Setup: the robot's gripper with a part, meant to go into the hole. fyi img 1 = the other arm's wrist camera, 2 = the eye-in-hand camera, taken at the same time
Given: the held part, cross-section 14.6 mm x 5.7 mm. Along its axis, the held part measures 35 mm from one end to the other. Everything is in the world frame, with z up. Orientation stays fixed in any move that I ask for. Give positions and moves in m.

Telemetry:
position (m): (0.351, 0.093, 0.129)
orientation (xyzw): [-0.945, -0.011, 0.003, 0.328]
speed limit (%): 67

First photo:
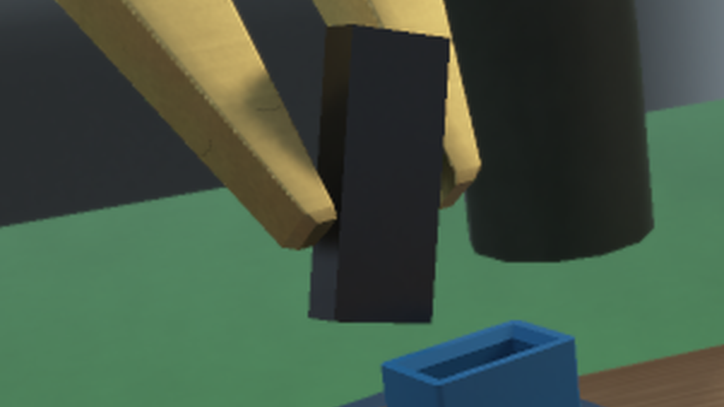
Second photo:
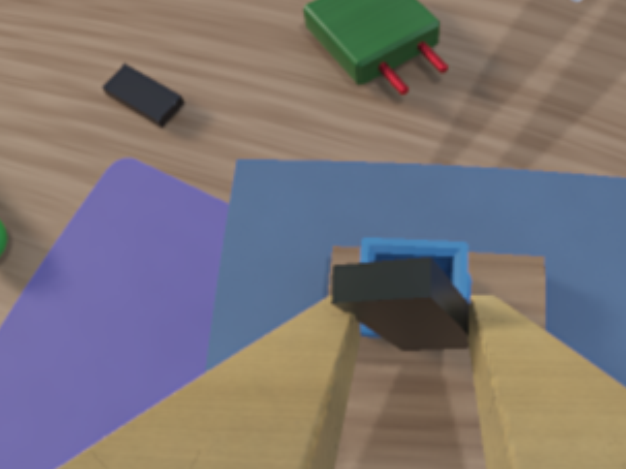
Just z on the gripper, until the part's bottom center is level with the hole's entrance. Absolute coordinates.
(0.351, 0.093, 0.127)
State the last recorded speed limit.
67%
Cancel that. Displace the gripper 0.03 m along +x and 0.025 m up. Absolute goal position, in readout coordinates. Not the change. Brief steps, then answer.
Now at (0.351, 0.093, 0.129)
Move by (0.030, 0.000, 0.025)
x: 0.351 + 0.030 = 0.381
y: 0.093 + 0.000 = 0.093
z: 0.129 + 0.025 = 0.154
=> (0.381, 0.093, 0.154)
